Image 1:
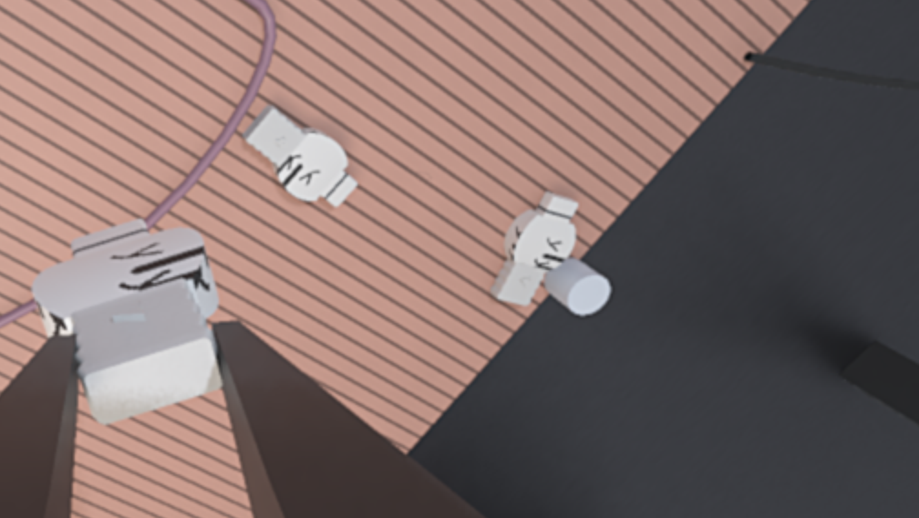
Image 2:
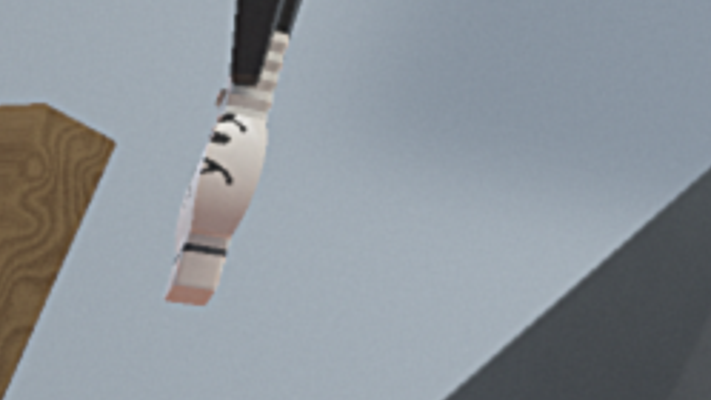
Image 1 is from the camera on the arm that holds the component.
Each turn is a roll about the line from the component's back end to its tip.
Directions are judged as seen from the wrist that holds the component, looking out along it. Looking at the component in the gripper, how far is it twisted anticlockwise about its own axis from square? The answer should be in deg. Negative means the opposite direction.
11
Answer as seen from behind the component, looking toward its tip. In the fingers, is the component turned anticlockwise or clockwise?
anticlockwise
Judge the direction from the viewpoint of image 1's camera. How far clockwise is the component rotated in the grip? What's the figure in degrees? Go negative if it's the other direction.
-11
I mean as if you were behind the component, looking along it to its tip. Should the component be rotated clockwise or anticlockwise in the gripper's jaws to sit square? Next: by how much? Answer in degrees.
clockwise, 11°
